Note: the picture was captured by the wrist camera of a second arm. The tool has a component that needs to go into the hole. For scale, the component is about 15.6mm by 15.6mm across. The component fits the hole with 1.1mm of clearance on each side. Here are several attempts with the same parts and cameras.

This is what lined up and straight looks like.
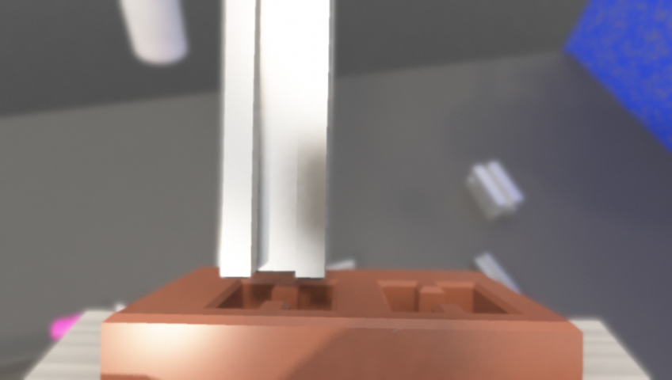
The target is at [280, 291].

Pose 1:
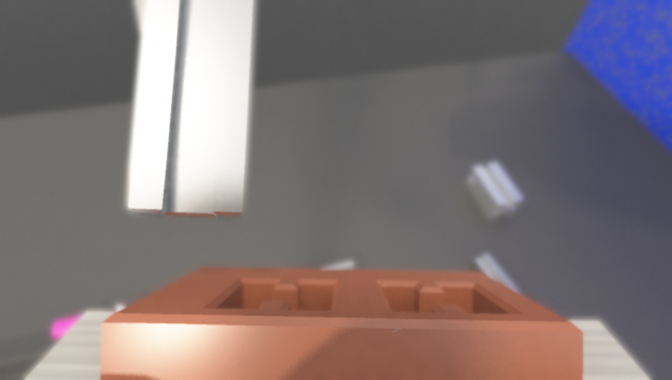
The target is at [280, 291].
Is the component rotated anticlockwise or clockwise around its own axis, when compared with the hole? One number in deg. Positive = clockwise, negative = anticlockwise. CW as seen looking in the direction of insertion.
-16
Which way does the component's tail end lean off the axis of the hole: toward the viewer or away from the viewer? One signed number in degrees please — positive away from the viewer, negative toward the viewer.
7
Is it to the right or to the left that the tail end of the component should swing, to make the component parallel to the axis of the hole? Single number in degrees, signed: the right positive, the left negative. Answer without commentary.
-2
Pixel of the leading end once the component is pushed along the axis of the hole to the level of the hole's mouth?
[190, 294]
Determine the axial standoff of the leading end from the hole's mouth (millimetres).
13

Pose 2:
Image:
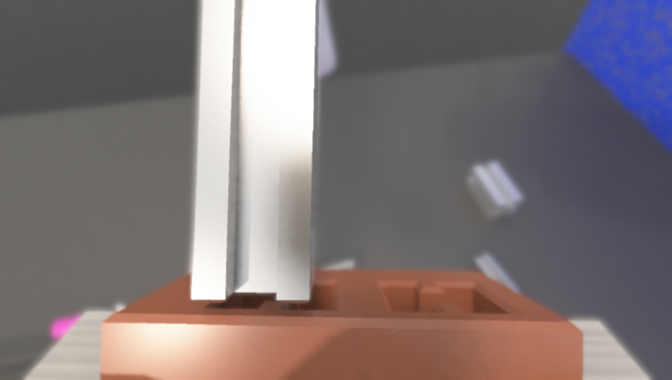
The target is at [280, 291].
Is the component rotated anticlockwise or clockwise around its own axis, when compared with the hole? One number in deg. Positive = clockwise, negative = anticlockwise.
-2
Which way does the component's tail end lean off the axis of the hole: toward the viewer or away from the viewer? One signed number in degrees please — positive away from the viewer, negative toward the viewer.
3
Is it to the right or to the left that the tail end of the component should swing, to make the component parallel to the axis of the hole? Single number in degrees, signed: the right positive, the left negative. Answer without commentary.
0
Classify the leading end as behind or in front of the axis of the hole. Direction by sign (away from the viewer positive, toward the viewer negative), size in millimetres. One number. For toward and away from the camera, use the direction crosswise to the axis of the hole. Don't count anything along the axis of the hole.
-6
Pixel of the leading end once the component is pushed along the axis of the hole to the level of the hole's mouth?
[261, 302]
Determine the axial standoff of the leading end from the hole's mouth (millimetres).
2

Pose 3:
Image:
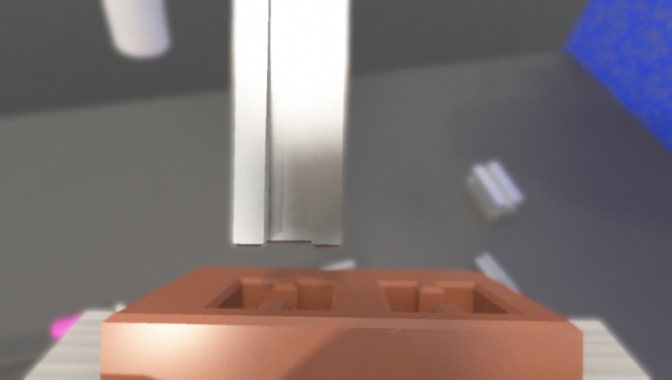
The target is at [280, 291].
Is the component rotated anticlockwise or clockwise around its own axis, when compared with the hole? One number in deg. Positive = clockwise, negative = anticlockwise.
-3
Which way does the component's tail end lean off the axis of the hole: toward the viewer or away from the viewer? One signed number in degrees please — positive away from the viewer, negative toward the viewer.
0
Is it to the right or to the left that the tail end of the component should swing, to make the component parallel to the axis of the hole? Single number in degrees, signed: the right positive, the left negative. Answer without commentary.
0
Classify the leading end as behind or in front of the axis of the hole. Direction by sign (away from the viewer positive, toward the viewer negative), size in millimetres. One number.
-3
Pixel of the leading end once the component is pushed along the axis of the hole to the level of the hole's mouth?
[290, 296]
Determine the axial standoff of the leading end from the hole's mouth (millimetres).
9

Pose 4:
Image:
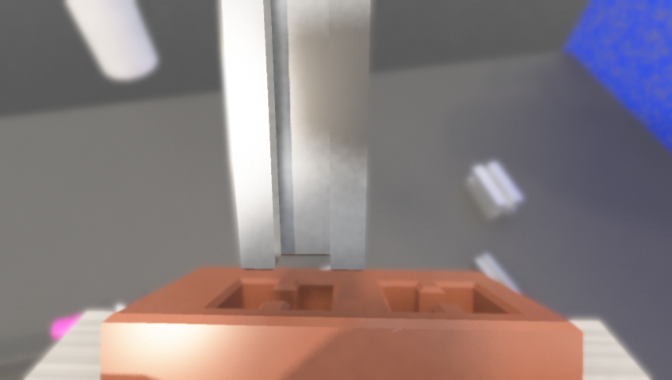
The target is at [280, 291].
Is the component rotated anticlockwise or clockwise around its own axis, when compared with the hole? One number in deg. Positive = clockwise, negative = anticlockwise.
0
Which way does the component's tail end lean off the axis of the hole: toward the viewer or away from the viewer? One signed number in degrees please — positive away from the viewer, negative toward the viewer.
-15
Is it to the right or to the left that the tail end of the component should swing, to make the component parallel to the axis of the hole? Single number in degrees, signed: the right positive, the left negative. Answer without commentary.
2
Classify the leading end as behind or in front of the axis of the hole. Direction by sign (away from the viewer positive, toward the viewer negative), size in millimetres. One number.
-10
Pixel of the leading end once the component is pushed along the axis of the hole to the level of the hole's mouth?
[307, 309]
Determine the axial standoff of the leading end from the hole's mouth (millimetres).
9

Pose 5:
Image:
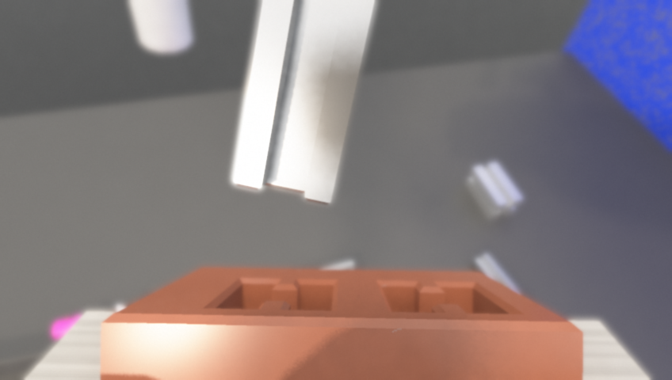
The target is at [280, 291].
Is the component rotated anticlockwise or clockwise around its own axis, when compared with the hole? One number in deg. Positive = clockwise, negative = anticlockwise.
0
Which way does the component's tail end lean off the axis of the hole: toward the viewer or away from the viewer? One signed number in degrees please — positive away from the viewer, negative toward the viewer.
-14
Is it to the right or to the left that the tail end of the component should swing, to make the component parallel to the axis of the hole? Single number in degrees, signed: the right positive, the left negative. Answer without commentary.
-9
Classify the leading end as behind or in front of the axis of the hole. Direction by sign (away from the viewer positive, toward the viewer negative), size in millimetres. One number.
2
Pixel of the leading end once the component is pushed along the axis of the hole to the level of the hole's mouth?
[288, 289]
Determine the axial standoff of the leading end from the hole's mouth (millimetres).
18

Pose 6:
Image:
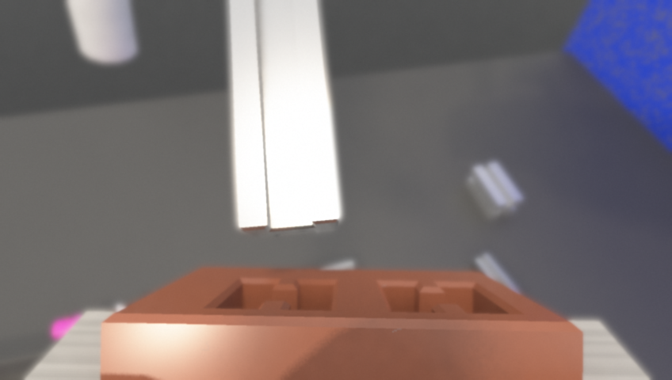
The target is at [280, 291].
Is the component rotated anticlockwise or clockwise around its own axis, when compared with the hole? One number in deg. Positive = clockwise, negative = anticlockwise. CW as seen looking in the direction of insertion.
-2
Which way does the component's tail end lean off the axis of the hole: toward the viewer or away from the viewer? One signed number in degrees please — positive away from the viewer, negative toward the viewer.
12
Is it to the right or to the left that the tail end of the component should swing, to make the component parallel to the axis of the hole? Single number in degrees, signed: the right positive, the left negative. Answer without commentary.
5
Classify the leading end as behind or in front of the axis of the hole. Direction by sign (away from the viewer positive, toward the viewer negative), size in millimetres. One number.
1
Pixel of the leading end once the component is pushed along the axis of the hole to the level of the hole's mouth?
[293, 289]
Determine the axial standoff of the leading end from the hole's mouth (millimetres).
10

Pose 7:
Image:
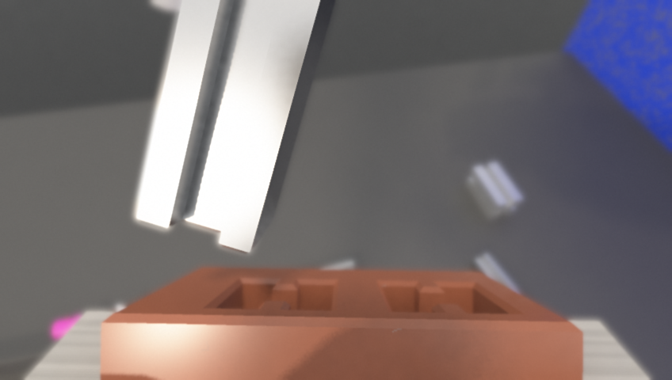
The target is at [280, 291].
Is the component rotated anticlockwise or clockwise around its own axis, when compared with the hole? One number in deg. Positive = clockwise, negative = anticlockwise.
-1
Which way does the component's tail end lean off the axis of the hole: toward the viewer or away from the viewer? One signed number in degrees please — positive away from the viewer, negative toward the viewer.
-15
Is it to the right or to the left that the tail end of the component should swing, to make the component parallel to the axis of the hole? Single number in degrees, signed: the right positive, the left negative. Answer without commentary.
-13
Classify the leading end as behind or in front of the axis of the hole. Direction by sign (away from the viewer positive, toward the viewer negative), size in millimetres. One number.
-5
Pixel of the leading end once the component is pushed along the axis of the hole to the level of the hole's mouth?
[211, 303]
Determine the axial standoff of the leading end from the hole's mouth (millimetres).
12
